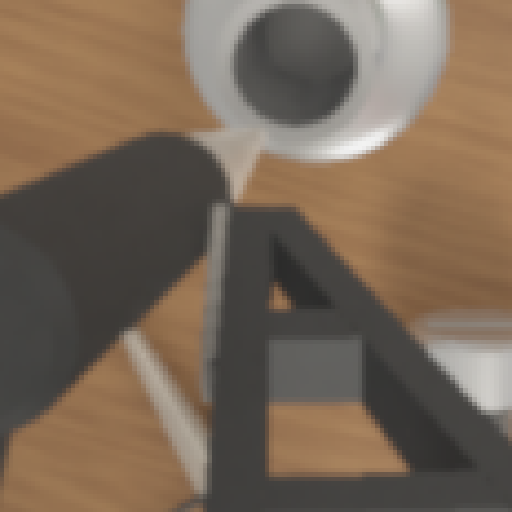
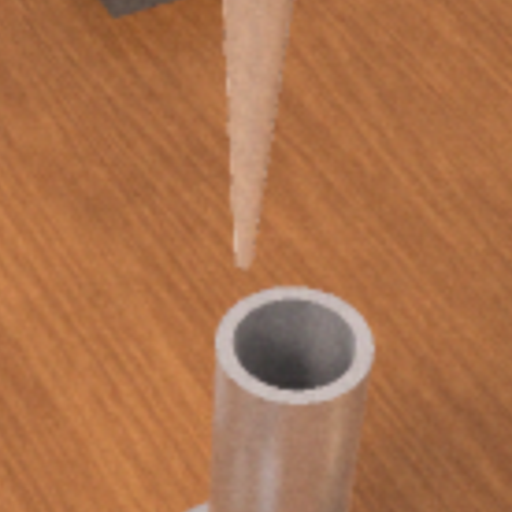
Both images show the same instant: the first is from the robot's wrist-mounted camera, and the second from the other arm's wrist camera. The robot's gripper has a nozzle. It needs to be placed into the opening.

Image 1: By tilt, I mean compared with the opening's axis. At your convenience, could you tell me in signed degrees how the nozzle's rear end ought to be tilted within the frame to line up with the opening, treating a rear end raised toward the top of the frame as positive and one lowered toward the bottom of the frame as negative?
-3°
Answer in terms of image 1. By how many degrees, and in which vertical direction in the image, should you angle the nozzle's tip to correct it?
3° up
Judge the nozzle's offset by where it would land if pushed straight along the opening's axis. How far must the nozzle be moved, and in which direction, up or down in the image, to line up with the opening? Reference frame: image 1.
6.8 mm up
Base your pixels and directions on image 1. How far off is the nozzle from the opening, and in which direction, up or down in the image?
6.8 mm down
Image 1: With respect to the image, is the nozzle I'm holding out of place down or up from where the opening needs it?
down
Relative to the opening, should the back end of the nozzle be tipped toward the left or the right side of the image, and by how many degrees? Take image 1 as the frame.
Toward the right side, 3 degrees
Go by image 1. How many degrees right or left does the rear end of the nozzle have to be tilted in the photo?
3° right.
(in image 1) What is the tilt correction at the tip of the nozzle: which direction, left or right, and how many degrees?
Left, 3°
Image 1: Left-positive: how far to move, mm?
-3.4 mm
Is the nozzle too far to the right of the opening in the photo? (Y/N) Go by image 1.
N
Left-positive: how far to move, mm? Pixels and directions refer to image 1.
-3.4 mm
